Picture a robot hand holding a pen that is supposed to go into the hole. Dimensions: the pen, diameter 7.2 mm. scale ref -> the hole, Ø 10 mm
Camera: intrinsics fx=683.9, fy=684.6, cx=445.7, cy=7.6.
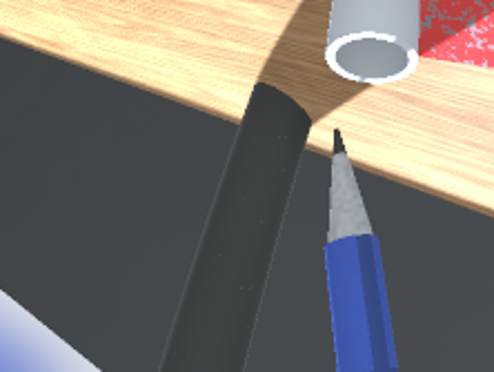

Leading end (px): [336, 129]
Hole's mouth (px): [372, 59]
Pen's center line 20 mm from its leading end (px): [354, 269]
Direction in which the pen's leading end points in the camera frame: [-0.20, -0.82, 0.53]
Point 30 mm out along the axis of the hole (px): [355, 291]
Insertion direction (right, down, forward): [0.00, -0.79, 0.61]

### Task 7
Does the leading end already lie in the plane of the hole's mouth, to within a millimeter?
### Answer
No
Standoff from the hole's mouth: 4 mm
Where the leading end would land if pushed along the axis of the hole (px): [339, 105]
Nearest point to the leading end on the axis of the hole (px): [370, 84]
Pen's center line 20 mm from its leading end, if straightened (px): [322, 269]

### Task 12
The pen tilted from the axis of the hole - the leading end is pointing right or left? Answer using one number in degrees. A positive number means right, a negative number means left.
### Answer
-12

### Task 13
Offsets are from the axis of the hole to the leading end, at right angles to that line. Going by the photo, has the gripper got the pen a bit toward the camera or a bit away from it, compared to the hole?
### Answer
A bit away from the camera, 13 mm.

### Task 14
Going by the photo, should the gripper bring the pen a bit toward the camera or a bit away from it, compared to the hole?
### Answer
A bit toward the camera, 13 mm.

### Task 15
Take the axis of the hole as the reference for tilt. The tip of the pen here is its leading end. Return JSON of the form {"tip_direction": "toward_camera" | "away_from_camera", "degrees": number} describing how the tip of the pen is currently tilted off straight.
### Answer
{"tip_direction": "toward_camera", "degrees": 3}

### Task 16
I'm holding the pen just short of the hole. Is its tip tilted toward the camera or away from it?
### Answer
Toward the camera.
